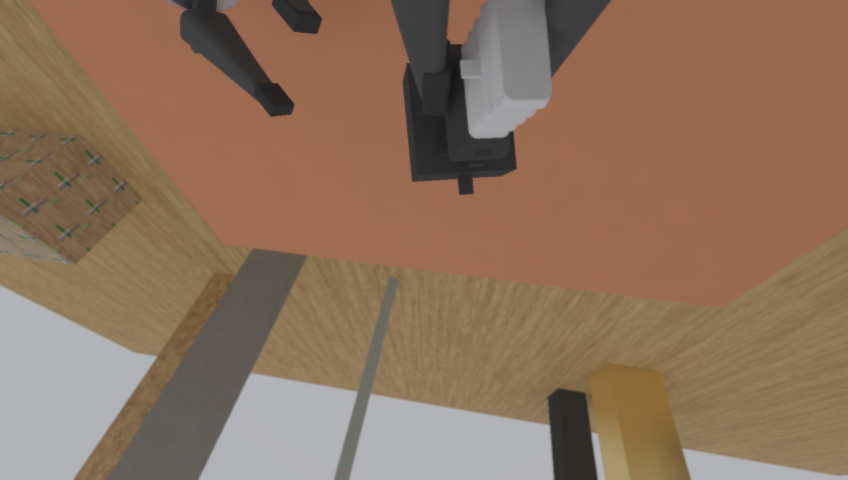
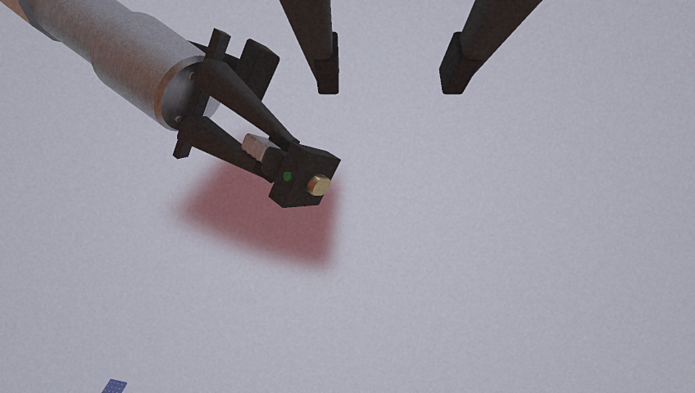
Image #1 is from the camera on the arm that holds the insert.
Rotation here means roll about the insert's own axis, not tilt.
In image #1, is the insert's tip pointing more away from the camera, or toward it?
away

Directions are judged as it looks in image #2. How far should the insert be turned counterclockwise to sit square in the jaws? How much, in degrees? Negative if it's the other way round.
5

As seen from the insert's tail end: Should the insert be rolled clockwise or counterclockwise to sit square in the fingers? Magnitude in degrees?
clockwise, 5°

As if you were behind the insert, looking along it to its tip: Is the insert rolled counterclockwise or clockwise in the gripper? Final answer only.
counterclockwise
